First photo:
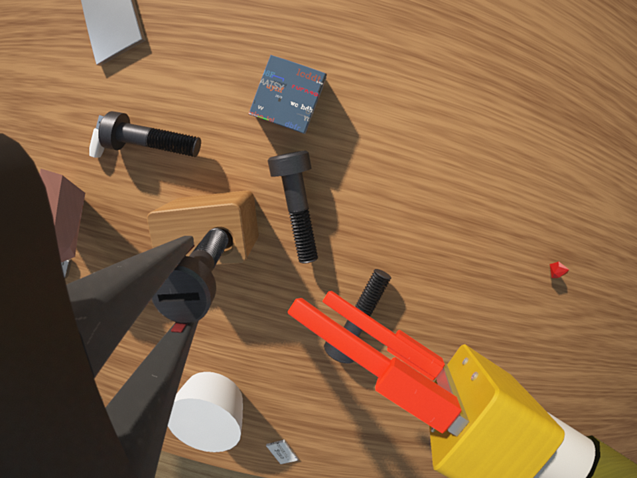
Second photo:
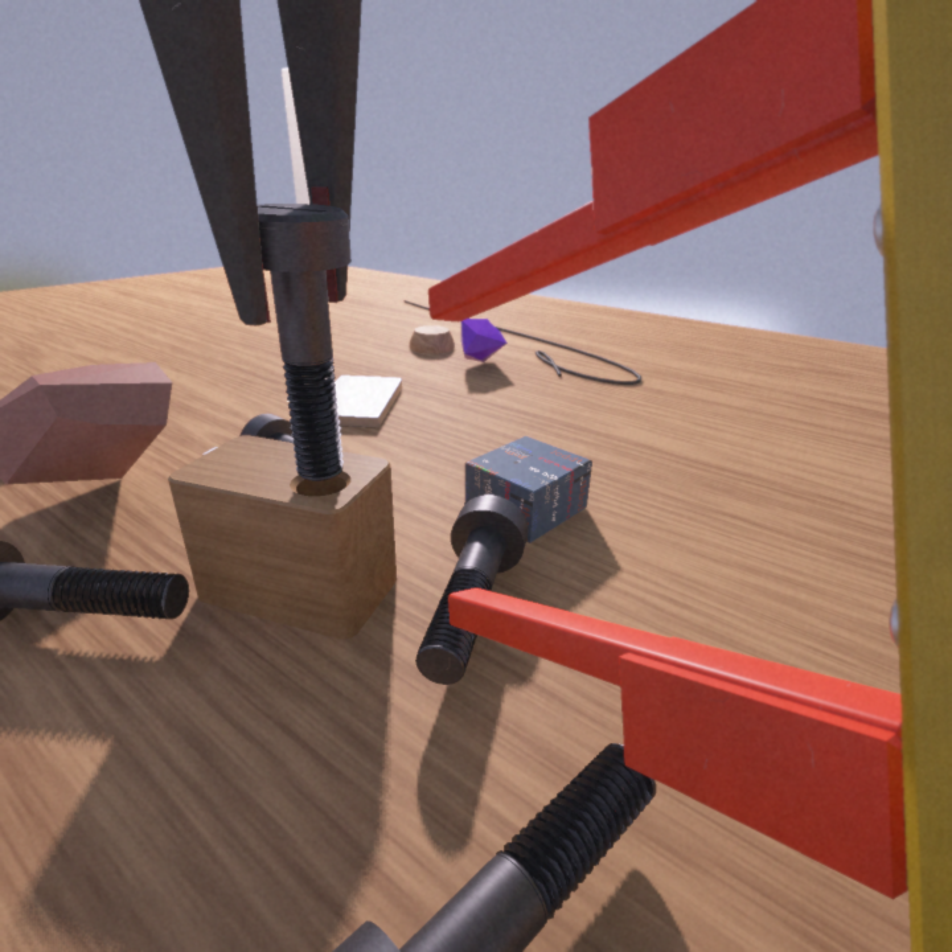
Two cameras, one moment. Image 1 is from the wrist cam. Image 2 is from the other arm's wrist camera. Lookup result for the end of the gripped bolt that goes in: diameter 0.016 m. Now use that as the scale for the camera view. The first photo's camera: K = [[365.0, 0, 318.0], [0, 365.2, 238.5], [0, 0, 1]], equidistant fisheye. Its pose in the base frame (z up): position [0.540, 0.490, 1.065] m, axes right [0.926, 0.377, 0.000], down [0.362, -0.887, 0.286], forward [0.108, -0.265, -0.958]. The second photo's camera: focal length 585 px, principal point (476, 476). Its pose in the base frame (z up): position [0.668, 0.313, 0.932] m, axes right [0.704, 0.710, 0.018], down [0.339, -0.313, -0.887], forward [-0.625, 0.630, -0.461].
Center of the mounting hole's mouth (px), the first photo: (220, 241)
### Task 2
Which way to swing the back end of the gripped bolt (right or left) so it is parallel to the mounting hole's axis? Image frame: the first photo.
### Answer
Left
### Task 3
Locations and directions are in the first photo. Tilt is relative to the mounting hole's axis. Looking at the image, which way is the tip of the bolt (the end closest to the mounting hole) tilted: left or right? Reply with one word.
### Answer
left
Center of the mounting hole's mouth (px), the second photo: (320, 481)
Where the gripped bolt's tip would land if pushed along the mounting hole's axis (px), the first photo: (218, 238)
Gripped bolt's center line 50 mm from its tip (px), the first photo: (196, 269)
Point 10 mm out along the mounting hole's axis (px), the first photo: (216, 245)
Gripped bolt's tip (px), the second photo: (320, 470)
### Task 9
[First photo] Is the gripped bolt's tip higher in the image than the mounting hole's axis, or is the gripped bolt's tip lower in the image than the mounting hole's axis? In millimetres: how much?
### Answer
Higher, 2.3 mm
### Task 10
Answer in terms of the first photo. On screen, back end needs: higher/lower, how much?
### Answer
Higher, 2°
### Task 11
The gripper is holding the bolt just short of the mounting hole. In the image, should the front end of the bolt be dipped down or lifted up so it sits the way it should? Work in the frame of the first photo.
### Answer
down
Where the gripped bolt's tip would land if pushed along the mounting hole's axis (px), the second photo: (321, 478)
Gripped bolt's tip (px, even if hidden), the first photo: (217, 239)
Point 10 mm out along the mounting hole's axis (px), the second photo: (317, 455)
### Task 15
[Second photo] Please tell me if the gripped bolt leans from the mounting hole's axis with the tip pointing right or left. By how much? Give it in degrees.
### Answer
0°
